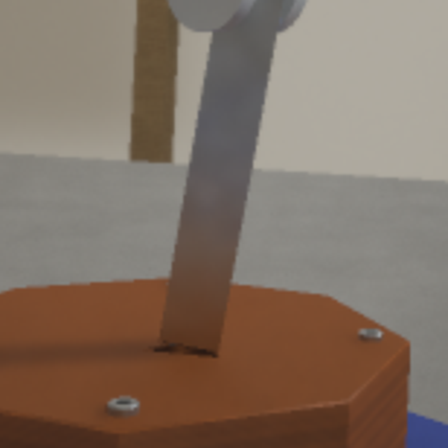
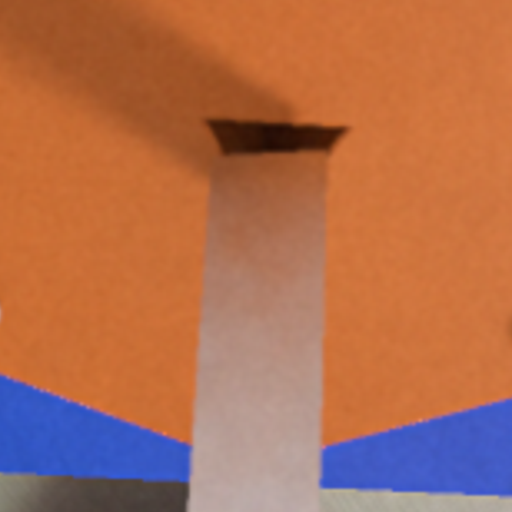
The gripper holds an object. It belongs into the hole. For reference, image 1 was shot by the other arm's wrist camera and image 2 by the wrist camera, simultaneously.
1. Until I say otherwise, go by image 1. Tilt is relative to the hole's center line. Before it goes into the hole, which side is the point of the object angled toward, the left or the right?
It's angled toward the left.
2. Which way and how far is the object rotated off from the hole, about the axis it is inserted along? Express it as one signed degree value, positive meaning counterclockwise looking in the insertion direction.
+10°
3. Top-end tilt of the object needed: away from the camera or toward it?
The top end needs tilting 11° away from the camera.
